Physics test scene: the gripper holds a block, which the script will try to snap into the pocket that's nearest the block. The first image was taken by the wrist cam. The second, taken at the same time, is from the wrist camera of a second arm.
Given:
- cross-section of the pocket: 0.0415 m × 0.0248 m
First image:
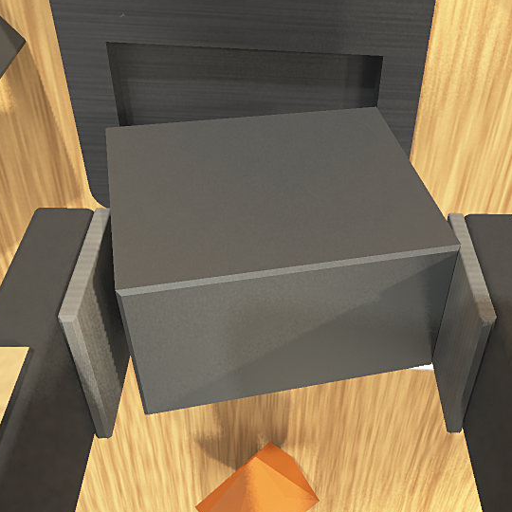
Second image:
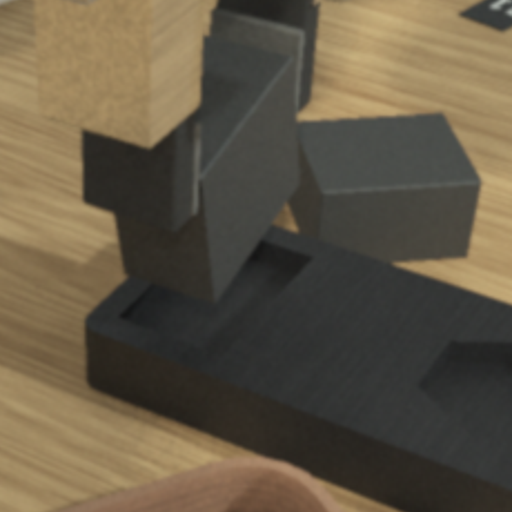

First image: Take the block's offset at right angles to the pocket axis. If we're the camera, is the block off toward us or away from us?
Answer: away from us
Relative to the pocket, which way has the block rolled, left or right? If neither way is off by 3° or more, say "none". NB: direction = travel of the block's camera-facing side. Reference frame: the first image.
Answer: none
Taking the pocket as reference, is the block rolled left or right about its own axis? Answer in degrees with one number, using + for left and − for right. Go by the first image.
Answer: 1
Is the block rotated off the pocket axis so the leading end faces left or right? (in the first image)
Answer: left
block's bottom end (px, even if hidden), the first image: [249, 178]
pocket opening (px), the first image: [248, 123]
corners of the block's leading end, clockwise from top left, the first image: [109, 128], [371, 108], [360, 217], [132, 244]
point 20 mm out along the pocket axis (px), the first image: [243, 193]
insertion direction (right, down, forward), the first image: [-0.06, -0.69, 0.72]
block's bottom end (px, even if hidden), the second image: [213, 230]
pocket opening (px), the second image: [218, 286]
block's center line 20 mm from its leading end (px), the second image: [205, 154]
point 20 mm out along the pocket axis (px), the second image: [222, 205]
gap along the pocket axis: 0.0138 m
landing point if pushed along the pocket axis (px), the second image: [210, 285]
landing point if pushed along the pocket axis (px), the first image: [252, 132]
